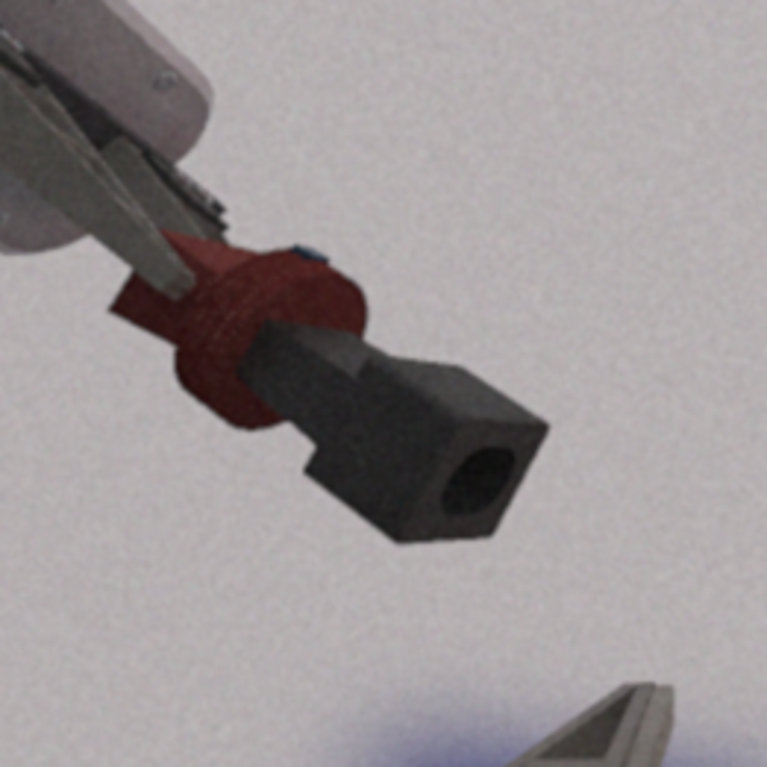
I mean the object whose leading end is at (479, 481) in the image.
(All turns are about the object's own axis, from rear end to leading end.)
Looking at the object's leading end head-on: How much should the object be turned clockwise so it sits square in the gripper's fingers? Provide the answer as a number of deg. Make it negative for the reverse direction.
17
